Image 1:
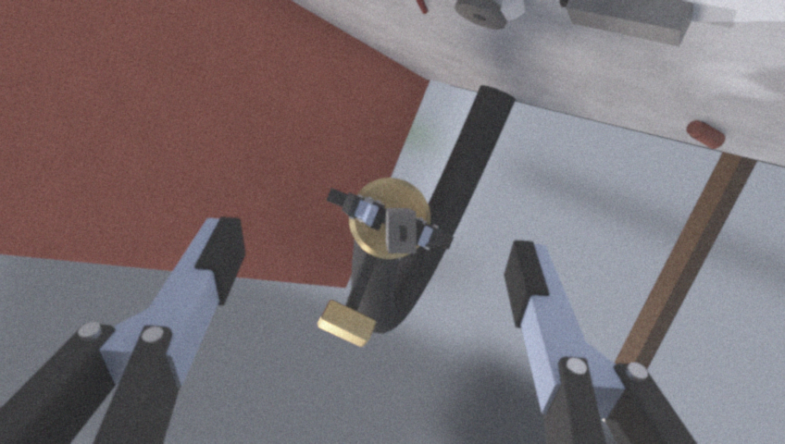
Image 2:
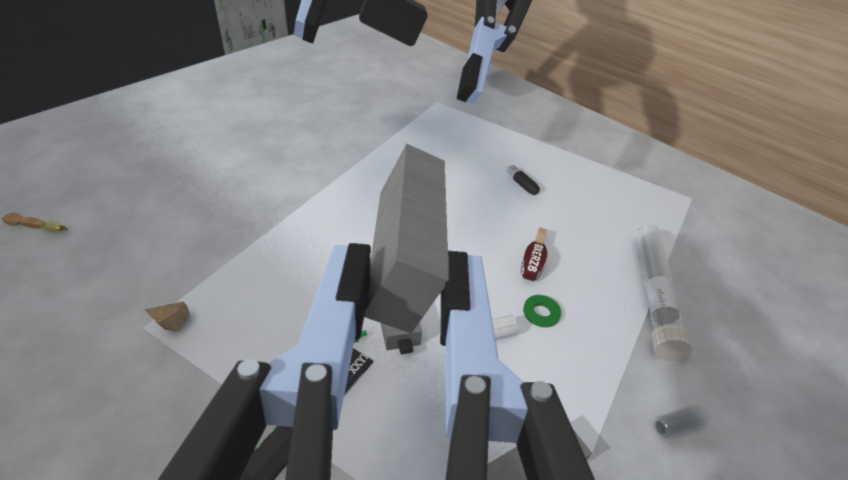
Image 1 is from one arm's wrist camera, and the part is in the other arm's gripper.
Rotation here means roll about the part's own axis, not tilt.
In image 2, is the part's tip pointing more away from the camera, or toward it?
away
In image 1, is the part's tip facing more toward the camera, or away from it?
toward
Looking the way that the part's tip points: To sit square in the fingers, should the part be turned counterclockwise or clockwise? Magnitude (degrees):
counterclockwise, 22°
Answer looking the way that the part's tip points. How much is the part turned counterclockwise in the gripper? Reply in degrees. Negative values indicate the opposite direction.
-22
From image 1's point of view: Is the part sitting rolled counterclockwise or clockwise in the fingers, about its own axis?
counterclockwise
